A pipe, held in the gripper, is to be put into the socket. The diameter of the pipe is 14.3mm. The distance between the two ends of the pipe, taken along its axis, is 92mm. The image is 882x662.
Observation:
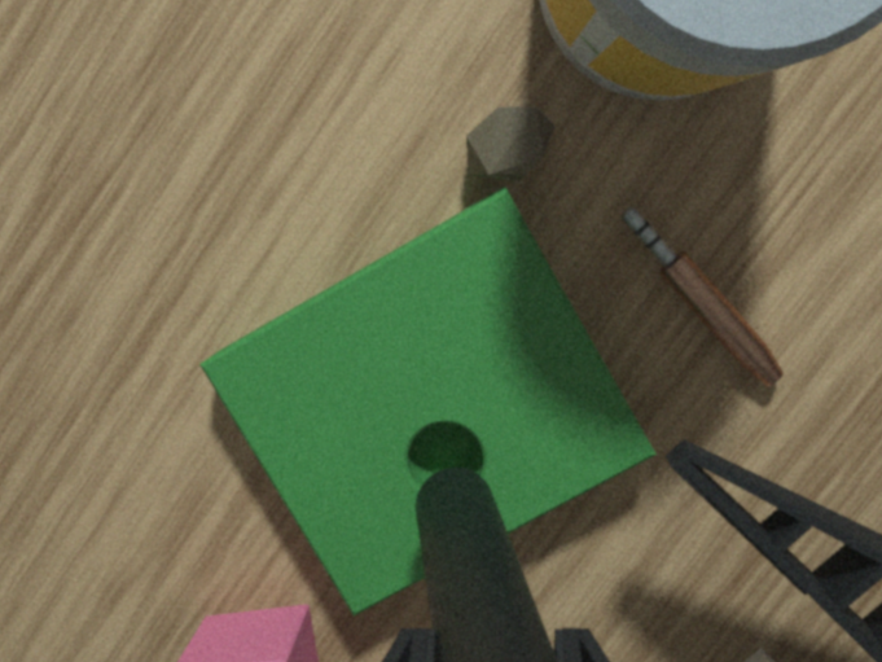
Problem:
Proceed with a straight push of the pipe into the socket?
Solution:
No. Swing the pipe's rear end 7 deg left, pivoting on its leading end. Move the pipe 2.7 mm left and 3.0 mm toward the camera. Then push it straight in.

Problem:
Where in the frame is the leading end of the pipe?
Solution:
(454, 505)

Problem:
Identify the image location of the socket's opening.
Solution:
(445, 460)

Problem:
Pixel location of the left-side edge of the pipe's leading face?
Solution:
(415, 502)

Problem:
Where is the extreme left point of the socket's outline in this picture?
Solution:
(407, 456)

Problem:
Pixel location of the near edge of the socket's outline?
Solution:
(449, 423)

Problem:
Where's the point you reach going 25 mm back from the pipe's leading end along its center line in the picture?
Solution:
(470, 564)

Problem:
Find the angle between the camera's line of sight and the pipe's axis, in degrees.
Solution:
21 deg

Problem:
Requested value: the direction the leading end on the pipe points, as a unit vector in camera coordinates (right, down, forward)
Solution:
[-0.10, -0.12, 0.99]

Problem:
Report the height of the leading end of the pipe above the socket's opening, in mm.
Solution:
15.1 mm

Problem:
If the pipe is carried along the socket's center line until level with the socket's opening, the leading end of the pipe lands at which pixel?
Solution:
(457, 477)

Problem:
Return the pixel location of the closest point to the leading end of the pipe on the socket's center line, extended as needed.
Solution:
(441, 487)

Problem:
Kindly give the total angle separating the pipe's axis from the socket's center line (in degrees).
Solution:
7 deg
